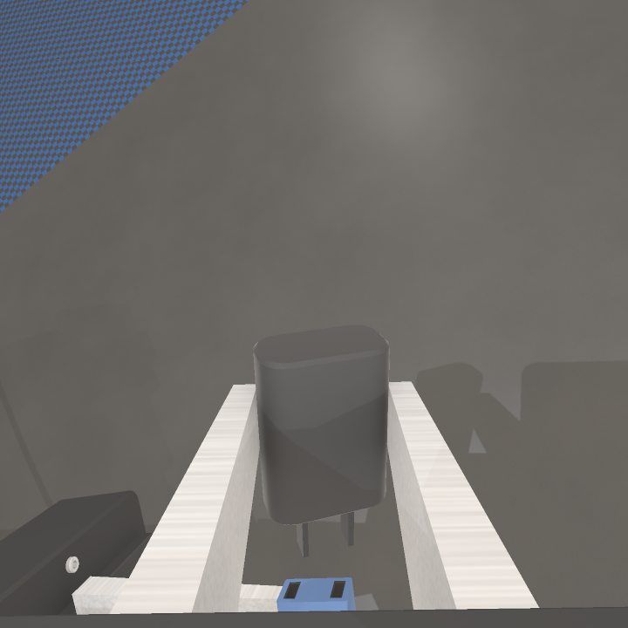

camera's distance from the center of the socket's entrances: 17.2 cm
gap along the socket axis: 1.11 cm
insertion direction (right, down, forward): [0.13, 0.99, 0.09]
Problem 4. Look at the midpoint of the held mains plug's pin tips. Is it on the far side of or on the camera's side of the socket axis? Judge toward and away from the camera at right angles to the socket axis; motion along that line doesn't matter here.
far side
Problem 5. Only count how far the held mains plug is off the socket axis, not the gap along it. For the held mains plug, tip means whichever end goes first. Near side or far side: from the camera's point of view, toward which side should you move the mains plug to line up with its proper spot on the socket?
Near side
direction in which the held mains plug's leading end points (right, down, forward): [0.02, 0.93, 0.37]
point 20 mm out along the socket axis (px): x=305, y=518
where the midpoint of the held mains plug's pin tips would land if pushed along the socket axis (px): x=330, y=582
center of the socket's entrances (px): x=314, y=589
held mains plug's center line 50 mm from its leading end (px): x=322, y=381
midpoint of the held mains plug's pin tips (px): x=325, y=544
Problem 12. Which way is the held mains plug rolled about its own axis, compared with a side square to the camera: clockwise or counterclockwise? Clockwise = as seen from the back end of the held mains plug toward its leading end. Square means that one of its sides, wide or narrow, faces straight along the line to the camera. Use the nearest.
counterclockwise
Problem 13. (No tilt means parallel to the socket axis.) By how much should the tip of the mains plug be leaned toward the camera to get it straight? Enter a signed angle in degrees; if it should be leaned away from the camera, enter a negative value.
16.9°
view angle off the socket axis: 60.1 degrees
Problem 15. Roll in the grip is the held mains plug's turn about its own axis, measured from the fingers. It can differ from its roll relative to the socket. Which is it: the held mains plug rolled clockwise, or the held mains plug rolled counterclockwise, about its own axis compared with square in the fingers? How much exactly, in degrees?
counterclockwise, 17.5 degrees
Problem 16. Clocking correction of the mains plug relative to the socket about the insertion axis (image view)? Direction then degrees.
CW 26.5 deg
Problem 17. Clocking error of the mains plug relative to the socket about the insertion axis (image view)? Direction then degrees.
CCW 26.5 deg
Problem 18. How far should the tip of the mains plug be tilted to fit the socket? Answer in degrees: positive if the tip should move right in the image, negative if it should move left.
+4.9°
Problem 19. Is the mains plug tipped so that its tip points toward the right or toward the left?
Its tip points toward the left.
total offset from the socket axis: 0.49 cm
